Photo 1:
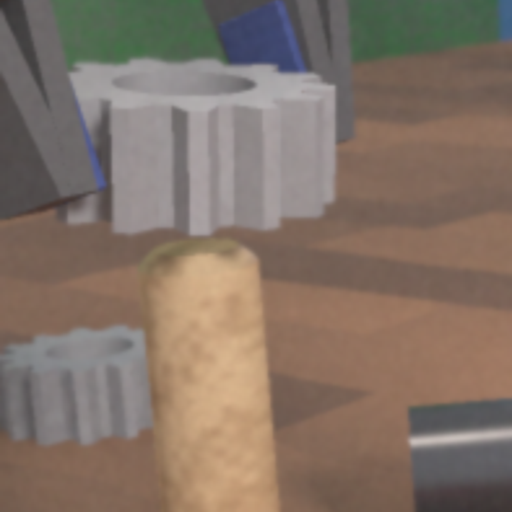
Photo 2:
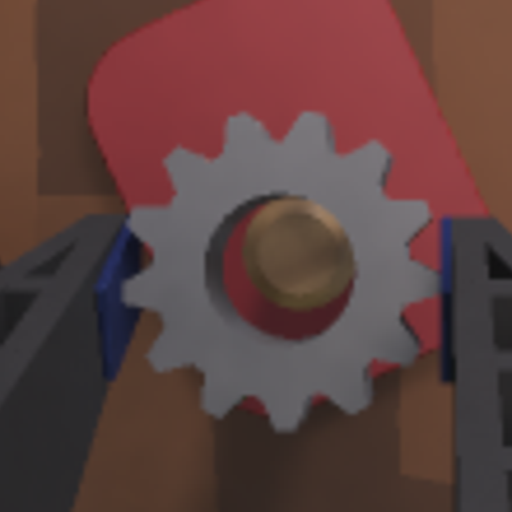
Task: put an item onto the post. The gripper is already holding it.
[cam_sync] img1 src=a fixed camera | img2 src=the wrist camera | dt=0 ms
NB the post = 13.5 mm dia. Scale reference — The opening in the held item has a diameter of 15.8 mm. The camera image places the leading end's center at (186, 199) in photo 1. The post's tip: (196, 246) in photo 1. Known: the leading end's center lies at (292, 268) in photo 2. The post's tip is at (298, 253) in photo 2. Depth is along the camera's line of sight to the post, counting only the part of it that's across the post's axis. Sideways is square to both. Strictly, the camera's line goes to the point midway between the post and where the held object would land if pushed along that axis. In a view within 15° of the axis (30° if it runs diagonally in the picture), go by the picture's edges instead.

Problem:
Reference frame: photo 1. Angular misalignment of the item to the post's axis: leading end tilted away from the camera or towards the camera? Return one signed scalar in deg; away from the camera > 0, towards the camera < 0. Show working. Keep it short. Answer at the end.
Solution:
If it were straight, the item would be seen about 80° from end-on
It's seen about 76° from end-on
Its back end leans 80 - 76 = 4° towards the camera, so its leading end points away from the camera
Final answer: 4
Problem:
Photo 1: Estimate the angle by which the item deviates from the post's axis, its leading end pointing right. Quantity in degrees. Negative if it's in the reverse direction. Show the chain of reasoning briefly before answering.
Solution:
Leading end at (186, 199)
10 mm back along its center line: (185, 115)
If it were straight, that would be at (178, 114)
The difference has a component of 6.5 px right
At about 9.17 px/mm, that's 6.5 / 9.17 = 0.7 mm
Its back end leans asin(0.7 / 10) = 4° that way, so its leading end points left
Final answer: -4
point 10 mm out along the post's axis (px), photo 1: (188, 163)
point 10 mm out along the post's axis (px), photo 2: (290, 263)
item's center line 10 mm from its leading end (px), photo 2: (283, 269)
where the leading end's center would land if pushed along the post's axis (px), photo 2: (296, 263)
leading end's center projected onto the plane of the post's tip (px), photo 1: (191, 245)
